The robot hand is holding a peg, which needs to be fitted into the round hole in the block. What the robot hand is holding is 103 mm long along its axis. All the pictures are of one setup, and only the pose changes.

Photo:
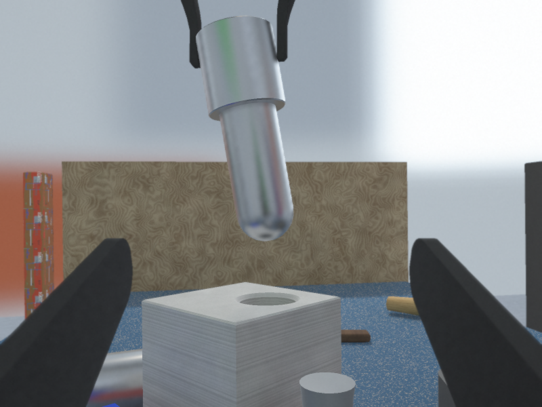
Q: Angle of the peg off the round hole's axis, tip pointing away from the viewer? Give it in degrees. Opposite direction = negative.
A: -2.5

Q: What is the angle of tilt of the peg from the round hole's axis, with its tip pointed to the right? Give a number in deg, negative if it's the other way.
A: +9.1

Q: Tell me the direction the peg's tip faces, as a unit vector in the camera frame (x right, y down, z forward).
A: [0.17, 0.98, -0.04]

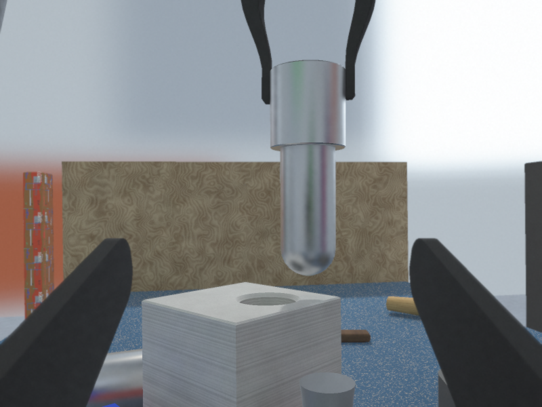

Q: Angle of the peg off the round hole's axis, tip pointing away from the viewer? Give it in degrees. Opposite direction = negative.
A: -0.4

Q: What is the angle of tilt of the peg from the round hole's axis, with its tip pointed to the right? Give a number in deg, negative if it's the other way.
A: -0.5

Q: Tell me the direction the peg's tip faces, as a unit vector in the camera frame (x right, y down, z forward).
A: [0.00, 1.00, -0.01]

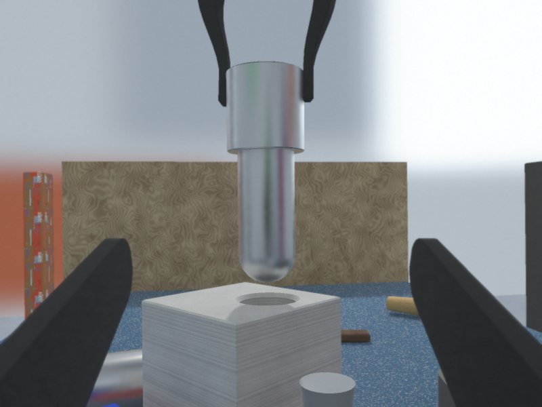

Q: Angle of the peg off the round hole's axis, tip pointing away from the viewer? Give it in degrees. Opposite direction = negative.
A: 0.0

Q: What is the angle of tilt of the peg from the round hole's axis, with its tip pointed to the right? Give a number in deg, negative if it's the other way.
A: 0.0

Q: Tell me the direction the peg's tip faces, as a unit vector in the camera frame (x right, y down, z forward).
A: [0.01, 1.00, 0.00]

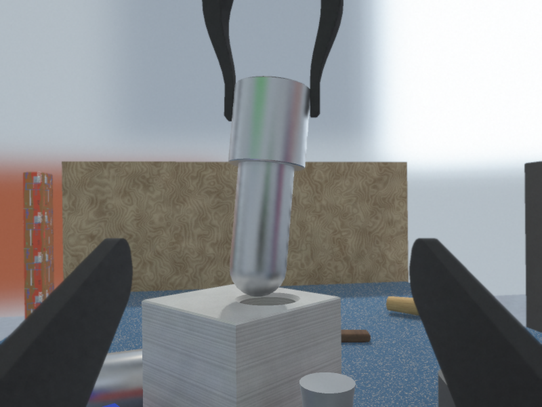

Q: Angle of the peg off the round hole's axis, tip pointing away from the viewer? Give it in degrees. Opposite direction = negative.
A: -3.2

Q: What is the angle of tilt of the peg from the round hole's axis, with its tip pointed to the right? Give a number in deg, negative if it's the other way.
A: -5.4

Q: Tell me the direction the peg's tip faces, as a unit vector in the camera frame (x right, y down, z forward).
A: [-0.08, 1.00, -0.06]
